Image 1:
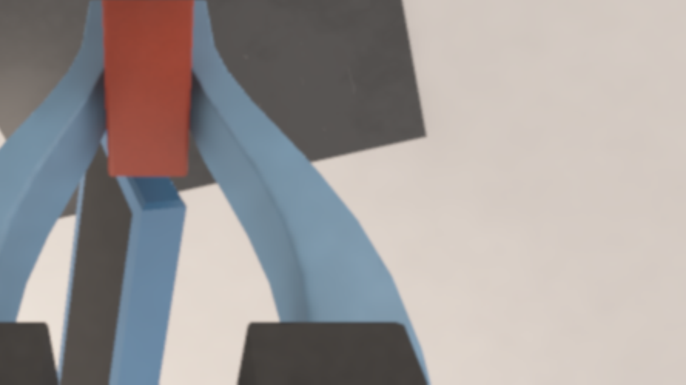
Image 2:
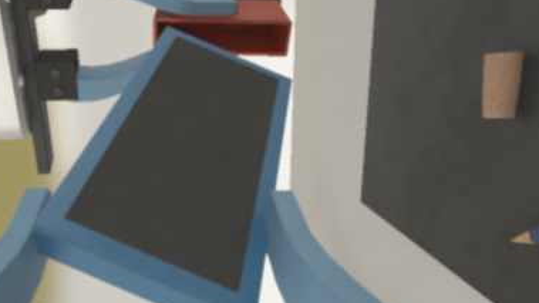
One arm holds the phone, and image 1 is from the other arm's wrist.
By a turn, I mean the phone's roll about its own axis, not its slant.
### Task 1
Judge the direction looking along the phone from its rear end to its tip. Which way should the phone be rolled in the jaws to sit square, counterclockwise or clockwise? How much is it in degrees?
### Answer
16.2 deg counterclockwise
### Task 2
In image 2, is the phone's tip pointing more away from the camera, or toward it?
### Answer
away
